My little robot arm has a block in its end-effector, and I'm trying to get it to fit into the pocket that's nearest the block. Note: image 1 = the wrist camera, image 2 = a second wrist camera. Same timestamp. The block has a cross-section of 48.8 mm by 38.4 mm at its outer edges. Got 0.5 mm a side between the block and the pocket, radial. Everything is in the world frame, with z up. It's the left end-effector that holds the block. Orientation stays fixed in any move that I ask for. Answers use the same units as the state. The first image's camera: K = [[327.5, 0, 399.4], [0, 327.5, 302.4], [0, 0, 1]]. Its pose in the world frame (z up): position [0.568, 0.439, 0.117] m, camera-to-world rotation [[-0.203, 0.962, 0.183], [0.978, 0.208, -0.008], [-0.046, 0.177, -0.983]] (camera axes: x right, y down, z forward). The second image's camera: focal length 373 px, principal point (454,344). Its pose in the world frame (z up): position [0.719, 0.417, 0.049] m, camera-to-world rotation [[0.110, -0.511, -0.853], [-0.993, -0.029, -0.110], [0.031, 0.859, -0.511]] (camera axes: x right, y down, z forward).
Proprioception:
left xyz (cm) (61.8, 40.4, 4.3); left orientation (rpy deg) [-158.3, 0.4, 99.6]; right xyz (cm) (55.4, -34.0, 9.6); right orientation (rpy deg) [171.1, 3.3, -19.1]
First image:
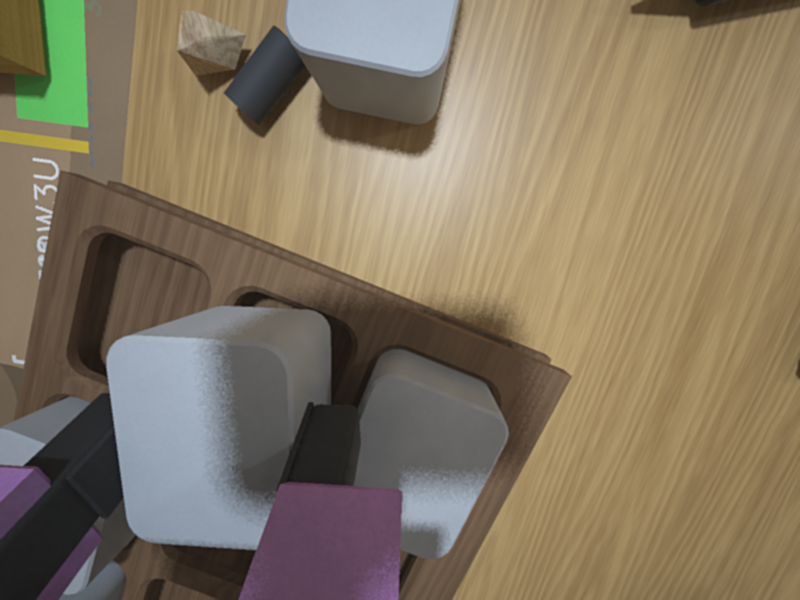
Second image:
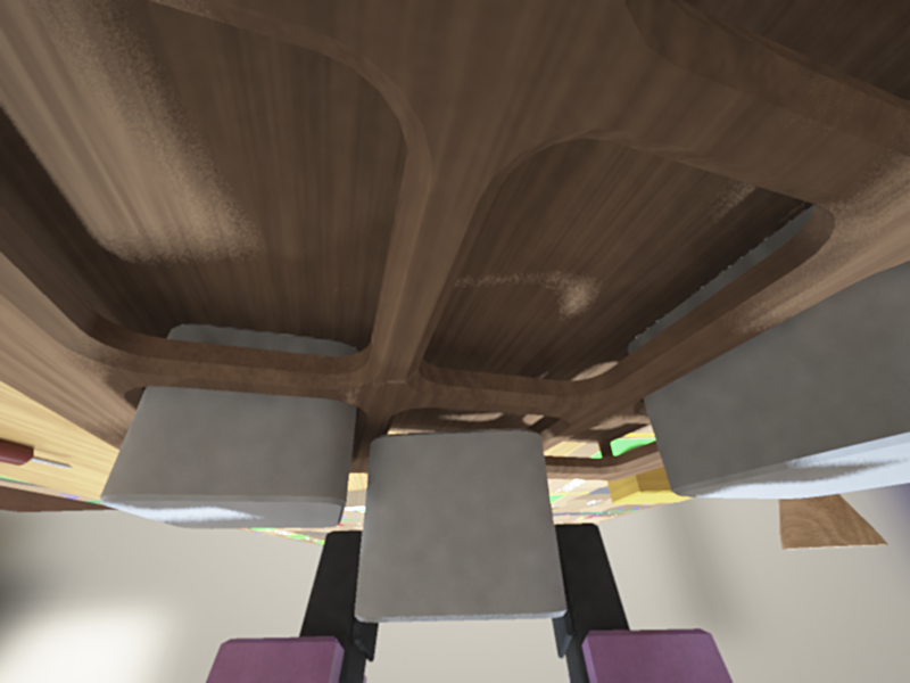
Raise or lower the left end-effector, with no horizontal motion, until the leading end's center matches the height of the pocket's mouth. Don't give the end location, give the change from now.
(0.0, 0.0, -0.3)
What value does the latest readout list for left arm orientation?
[-158.3, 0.4, 99.6]
